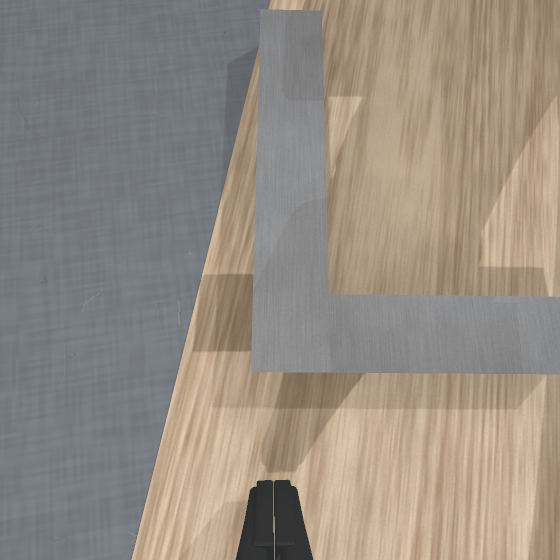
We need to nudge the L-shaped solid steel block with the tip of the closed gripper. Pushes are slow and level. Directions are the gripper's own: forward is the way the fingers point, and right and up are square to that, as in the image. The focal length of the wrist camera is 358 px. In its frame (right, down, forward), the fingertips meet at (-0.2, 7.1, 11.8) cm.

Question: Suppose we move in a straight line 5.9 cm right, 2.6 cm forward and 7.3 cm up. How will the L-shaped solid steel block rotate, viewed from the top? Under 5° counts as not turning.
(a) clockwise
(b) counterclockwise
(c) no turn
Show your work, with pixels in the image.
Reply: The push goes from (273, 493) to (425, 265).
In the image, it goes mostly up.
The center of mass is at (341, 231).
The push's line passes right of the center of mass.
Pushing up, right of the center of mass, turns it counterclockwise.
Answer: b
